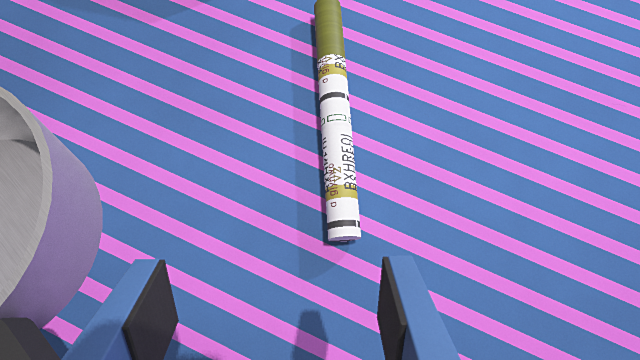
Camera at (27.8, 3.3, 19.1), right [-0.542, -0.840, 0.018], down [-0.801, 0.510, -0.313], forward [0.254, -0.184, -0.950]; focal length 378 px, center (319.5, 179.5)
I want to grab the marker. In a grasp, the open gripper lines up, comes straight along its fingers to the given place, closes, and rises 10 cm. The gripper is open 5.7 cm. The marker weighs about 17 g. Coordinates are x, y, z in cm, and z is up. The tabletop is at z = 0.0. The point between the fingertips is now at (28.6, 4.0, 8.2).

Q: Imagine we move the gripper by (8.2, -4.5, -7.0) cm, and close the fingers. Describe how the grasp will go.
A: A finger hits the marker on the way in.

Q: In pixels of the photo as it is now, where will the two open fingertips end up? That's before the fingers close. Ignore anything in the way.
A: (228, 112) and (336, 111)

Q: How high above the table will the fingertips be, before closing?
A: 1.2 cm

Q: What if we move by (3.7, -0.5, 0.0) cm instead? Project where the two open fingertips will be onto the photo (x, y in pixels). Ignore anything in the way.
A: (131, 173) and (320, 172)

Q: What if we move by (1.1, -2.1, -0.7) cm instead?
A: (225, 223) and (409, 222)
